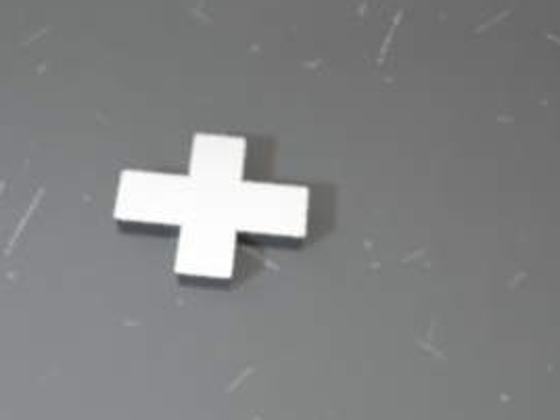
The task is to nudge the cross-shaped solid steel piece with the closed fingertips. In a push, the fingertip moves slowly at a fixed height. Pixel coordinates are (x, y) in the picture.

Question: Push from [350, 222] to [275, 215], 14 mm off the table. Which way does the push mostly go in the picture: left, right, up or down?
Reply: left

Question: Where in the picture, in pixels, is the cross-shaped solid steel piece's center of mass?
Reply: [212, 211]

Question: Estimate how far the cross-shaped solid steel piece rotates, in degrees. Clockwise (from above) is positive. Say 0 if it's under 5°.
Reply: 0
